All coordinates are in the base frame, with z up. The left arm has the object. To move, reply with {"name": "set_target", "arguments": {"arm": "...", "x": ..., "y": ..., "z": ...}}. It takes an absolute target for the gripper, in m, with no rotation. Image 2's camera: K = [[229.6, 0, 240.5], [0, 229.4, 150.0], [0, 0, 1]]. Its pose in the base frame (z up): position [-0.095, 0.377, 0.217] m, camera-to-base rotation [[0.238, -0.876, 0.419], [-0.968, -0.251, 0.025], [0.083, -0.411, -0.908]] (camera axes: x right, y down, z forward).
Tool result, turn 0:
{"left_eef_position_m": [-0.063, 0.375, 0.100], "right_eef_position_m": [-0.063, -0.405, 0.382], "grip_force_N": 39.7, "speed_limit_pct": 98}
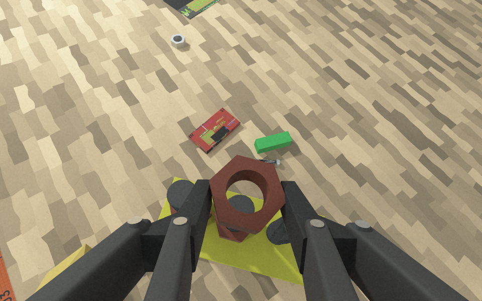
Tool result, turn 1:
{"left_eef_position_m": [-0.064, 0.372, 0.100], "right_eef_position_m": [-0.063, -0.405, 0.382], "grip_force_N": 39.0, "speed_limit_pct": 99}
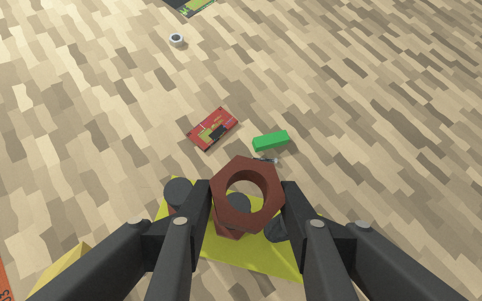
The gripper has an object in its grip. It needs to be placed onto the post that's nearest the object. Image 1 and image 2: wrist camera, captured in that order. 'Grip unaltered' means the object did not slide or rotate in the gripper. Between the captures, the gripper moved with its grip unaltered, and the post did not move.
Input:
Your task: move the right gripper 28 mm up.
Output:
{"name": "set_target", "arguments": {"arm": "right", "x": -0.063, "y": -0.405, "z": 0.410}}
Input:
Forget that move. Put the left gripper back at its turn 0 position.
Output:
{"name": "set_target", "arguments": {"arm": "left", "x": -0.063, "y": 0.375, "z": 0.100}}
